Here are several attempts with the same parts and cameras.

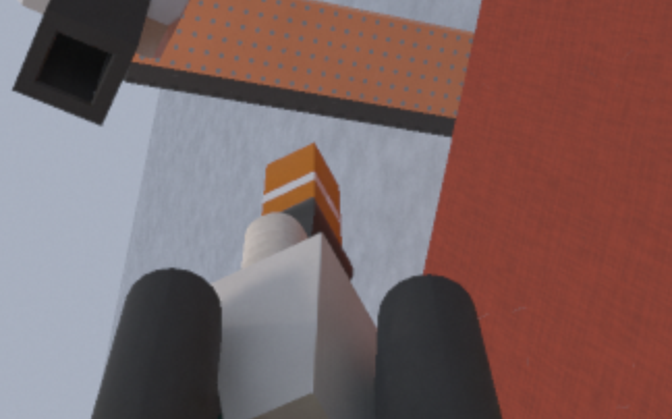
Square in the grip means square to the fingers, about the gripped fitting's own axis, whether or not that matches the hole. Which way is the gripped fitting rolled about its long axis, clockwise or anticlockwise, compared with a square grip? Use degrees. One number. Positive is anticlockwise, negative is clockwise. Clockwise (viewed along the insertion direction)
29
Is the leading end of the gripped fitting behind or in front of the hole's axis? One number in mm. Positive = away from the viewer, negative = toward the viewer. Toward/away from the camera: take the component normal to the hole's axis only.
9
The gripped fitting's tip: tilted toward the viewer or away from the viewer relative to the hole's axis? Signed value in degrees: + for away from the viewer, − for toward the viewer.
4
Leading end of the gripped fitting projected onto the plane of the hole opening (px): (302, 160)
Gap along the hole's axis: 4 mm

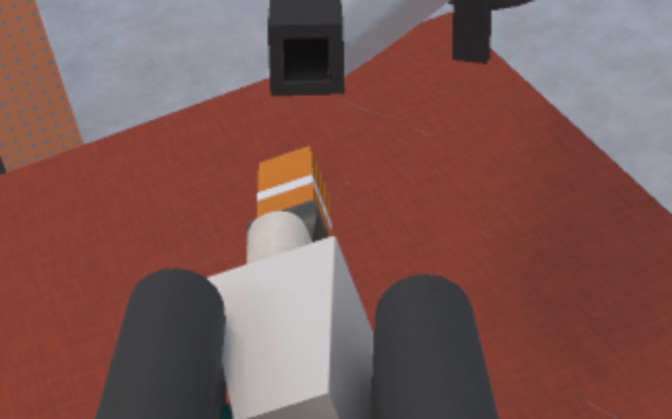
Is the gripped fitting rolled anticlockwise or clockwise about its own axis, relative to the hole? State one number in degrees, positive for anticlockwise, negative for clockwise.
18
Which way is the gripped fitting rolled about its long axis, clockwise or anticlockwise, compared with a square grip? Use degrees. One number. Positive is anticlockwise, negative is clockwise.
21
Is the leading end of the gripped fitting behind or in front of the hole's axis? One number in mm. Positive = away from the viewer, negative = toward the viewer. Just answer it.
0
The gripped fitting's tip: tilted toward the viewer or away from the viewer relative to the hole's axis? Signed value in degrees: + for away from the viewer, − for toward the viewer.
1
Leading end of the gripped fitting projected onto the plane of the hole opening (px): (297, 57)
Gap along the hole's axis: 47 mm

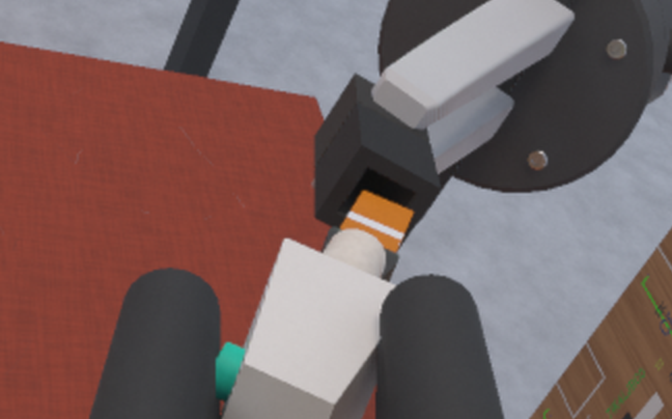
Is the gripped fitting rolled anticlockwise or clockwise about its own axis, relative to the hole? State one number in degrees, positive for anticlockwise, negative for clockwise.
11
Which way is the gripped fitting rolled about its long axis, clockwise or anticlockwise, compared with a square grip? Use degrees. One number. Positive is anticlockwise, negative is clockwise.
-19
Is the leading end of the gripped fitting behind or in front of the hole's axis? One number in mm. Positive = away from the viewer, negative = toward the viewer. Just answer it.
0
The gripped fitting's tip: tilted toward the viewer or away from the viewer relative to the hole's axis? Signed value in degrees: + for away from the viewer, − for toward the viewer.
10
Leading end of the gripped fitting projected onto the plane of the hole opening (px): (377, 203)
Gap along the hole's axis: 6 mm
